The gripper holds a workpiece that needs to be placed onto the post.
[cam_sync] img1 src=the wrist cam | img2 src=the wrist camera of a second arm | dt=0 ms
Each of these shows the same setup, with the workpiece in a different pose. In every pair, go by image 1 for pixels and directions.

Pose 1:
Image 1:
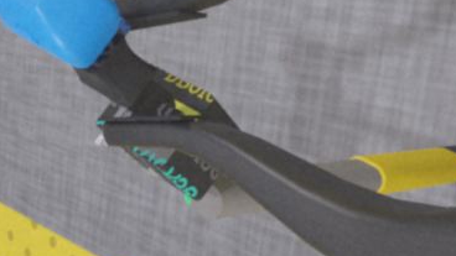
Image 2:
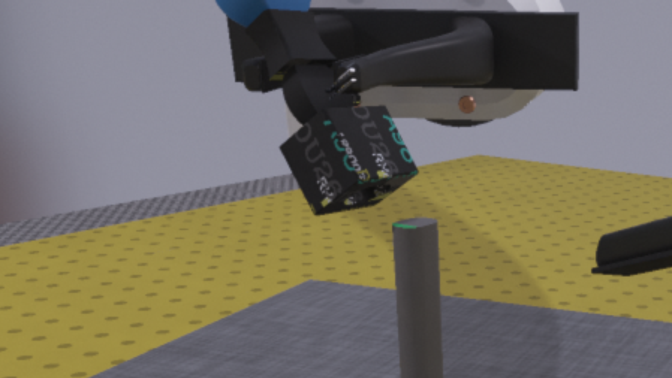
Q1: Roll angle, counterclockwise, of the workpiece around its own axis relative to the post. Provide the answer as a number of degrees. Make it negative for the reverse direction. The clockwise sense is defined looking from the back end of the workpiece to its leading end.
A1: +1
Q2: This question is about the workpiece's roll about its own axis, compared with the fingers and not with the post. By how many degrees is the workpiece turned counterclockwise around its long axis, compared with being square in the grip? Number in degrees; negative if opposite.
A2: -27
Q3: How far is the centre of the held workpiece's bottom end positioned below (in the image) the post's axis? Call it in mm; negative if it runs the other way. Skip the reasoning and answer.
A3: -10.0
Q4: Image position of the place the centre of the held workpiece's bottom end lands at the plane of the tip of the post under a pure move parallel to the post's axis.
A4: (206, 147)

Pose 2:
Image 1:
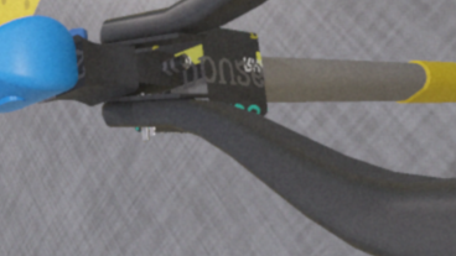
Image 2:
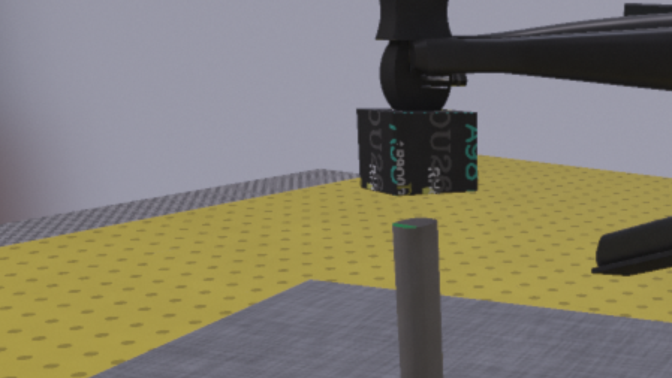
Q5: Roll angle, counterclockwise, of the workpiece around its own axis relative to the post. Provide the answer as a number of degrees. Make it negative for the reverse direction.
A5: -22
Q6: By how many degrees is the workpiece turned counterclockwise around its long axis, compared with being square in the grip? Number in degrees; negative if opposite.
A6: +11
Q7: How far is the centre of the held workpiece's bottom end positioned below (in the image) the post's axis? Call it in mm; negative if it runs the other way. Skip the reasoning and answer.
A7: +1.1
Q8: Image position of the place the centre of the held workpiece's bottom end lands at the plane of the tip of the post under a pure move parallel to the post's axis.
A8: (249, 85)

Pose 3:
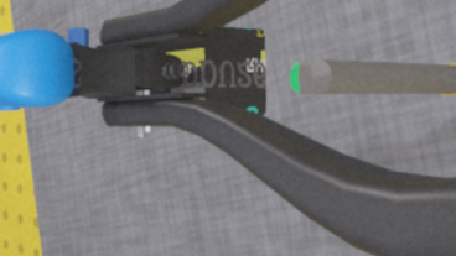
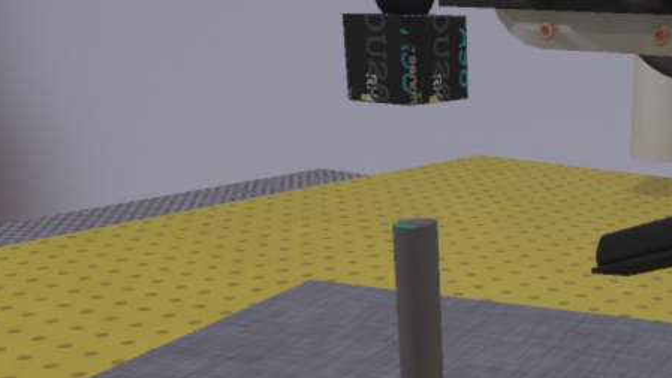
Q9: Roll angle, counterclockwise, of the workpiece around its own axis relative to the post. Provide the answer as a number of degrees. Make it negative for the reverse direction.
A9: 0
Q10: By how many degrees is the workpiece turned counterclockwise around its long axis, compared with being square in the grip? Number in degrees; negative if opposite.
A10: 0
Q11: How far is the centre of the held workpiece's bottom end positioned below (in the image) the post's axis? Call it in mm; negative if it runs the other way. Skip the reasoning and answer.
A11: 0.0
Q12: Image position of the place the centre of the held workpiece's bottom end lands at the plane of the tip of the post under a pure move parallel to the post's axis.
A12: (310, 76)

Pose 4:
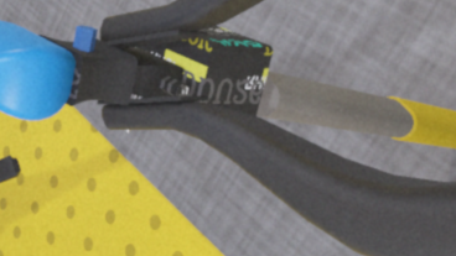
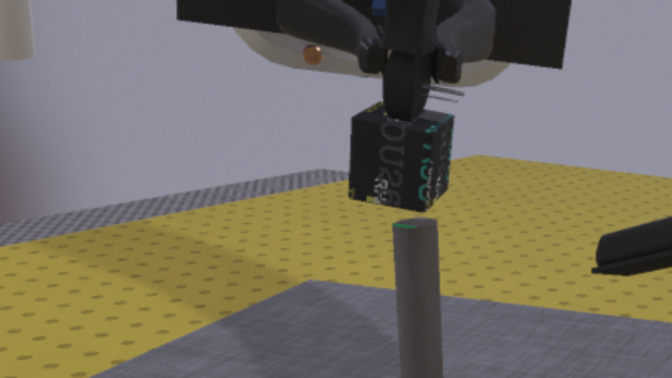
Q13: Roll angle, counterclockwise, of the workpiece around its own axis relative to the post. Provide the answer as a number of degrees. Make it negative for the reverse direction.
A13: +23
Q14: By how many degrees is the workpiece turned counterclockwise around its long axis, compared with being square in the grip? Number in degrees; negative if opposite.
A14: -21
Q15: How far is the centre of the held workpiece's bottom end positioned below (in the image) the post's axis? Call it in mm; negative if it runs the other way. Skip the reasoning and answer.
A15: -2.5
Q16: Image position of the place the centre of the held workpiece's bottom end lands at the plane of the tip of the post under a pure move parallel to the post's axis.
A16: (247, 77)

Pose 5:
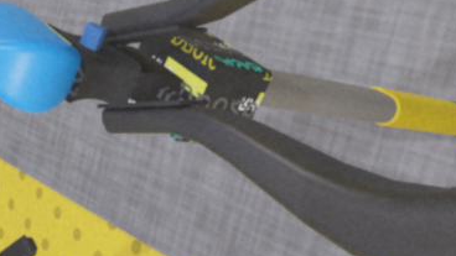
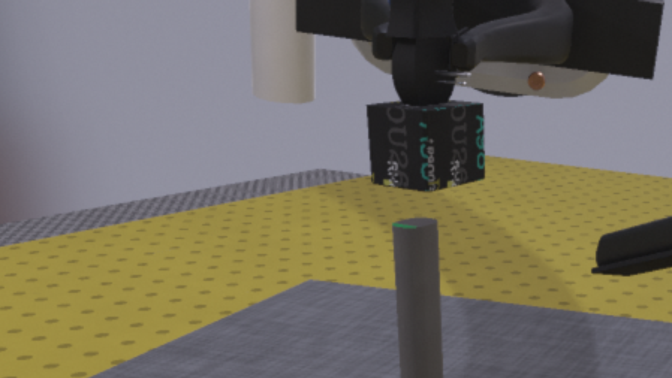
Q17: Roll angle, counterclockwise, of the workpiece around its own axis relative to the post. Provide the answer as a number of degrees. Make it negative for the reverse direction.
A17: -3
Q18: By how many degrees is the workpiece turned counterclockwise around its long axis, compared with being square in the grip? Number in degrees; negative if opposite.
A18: -29
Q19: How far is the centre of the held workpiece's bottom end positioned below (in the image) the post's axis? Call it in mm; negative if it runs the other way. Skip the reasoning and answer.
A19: +1.6
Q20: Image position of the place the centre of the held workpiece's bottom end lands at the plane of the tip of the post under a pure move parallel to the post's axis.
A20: (248, 92)
